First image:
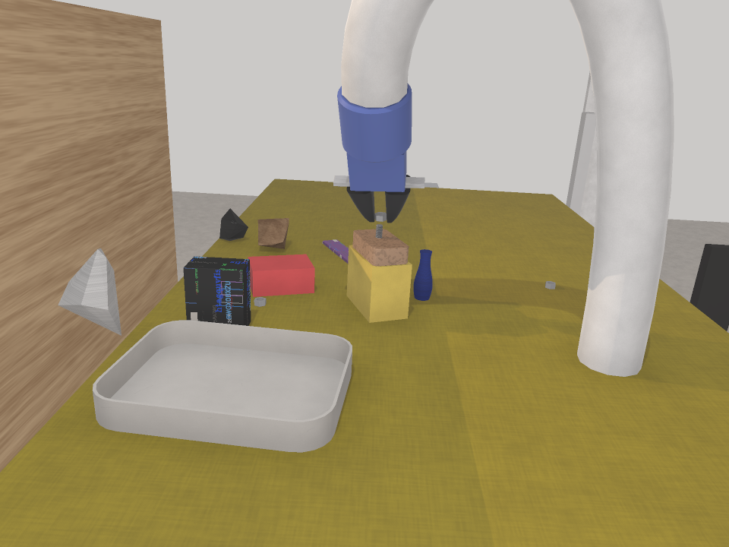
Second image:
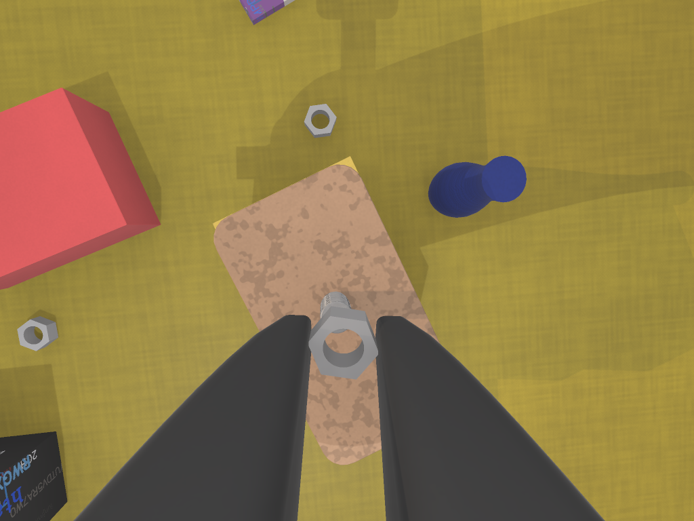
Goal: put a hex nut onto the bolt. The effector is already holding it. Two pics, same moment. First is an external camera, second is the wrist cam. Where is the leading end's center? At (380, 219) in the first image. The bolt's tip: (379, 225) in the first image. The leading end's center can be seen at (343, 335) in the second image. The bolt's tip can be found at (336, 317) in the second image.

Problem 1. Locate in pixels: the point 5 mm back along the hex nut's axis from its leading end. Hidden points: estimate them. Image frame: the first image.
(380, 215)
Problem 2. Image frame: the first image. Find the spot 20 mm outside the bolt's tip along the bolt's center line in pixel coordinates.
(380, 208)
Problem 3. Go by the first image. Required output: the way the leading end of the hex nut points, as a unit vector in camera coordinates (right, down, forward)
[0.01, 0.90, 0.44]
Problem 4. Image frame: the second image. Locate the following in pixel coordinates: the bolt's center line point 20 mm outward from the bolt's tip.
(340, 341)
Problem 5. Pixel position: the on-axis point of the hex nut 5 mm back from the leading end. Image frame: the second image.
(343, 344)
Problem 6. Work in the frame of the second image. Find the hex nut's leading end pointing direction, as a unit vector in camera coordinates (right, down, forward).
[-0.01, -0.20, 0.98]
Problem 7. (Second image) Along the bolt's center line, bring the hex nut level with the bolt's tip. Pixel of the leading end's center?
(342, 327)
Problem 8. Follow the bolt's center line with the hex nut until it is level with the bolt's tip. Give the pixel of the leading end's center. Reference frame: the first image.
(380, 225)
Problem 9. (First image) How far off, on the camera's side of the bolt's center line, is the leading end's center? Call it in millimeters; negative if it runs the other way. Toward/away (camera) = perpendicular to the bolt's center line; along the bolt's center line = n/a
2.4
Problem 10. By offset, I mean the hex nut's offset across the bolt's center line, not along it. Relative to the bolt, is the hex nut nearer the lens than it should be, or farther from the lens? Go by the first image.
Nearer
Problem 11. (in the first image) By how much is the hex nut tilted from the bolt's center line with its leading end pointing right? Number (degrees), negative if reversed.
3
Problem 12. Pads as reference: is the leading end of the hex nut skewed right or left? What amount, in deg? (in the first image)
Unclear from this view: somewhere between 9° left and 31° right. A closer look or another angle would help.
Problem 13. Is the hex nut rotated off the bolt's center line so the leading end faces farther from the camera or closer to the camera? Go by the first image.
Farther
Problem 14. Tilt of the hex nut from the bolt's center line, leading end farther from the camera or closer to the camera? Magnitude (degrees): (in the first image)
Farther, 6°
